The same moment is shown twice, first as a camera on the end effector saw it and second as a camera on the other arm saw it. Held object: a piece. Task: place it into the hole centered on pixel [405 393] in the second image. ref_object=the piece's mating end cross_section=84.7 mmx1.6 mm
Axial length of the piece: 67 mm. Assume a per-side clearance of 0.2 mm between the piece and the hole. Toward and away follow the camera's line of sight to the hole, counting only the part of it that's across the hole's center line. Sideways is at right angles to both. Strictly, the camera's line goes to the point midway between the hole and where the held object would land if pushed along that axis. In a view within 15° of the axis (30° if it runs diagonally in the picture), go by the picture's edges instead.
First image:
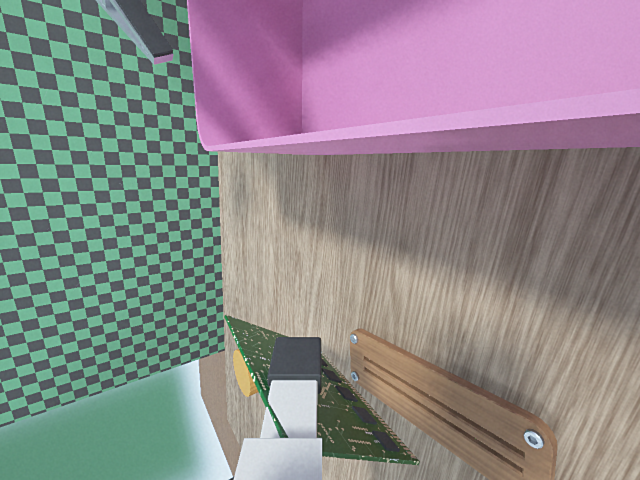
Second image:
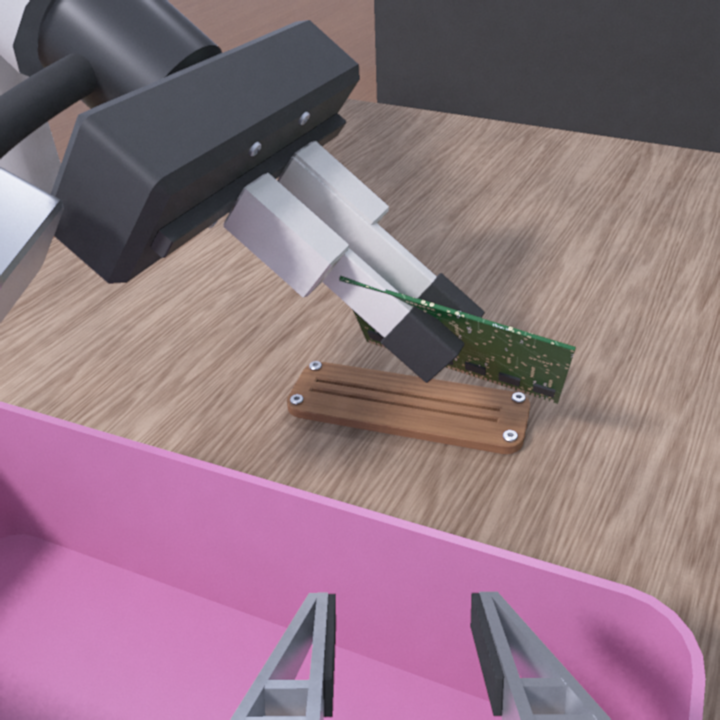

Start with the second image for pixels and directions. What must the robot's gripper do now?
Swing the piece's back end 4° to the right and 34° away from the viewer, pivoting on its leading end. Twist it 8° anticlockwise, as seen from its back end. Move the piece 23.4 mm to the left and 9.2 mm away from the viewer. Then slide it straight in.
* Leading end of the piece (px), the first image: (357, 392)
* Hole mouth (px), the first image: (423, 408)
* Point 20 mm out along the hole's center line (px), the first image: (396, 427)
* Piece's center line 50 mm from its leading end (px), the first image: (279, 371)
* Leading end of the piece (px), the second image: (459, 370)
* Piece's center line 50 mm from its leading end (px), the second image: (454, 328)
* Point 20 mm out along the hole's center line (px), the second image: (405, 358)
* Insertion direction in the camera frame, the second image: [0.04, 0.79, 0.61]
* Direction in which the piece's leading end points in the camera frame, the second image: [0.16, 0.31, 0.94]
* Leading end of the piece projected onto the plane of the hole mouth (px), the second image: (457, 408)
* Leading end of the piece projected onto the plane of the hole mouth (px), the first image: (385, 376)

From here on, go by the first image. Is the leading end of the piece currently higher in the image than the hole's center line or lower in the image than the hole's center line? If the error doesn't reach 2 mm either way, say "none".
Higher

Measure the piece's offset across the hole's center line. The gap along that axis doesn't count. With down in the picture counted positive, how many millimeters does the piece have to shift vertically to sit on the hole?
21.3 mm

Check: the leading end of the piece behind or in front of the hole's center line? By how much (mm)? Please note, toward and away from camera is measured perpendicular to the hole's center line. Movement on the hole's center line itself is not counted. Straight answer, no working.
Behind, 13.2 mm

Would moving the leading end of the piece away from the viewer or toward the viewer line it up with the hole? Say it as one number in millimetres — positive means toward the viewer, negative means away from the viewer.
13.2
